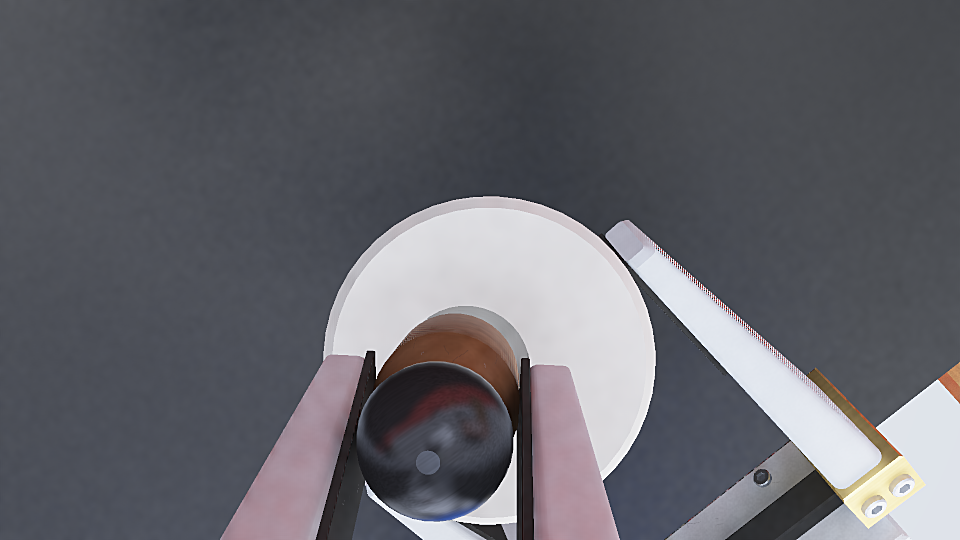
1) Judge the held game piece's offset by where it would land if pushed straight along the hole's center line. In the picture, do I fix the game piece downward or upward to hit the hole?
Fix it downward in the picture.

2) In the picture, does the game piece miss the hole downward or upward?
It misses upward in the picture.

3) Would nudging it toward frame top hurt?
Yes

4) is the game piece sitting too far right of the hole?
no
